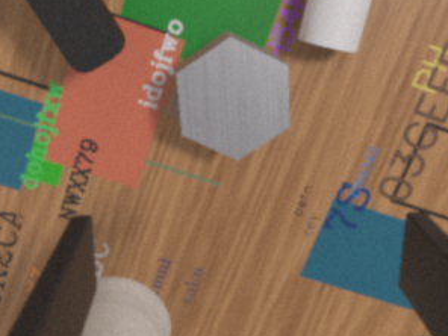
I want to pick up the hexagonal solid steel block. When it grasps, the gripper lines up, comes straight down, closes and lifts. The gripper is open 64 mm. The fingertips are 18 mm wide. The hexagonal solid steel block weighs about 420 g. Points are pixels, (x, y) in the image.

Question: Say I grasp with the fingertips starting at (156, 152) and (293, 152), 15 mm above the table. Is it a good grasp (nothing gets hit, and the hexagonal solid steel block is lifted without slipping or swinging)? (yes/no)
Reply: no
